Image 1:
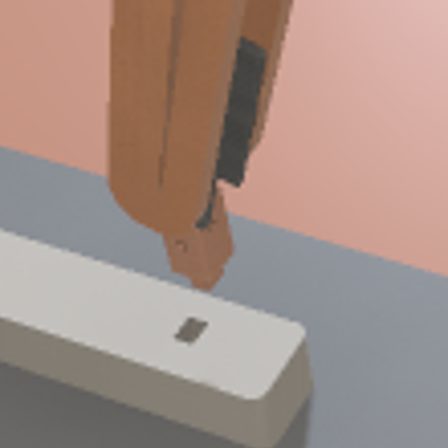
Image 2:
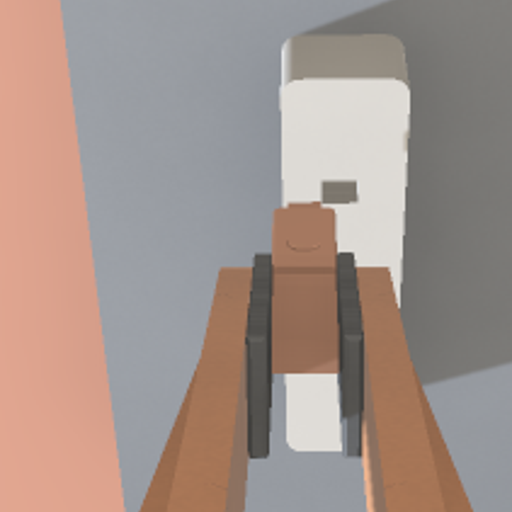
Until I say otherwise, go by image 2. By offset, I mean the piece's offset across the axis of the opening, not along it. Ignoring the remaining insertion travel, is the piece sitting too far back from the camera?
No.
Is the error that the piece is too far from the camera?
No
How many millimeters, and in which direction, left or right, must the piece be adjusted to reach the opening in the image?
5 mm, right
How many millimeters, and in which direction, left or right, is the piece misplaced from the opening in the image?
5 mm, left
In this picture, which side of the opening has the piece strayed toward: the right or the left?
It has strayed toward the left.
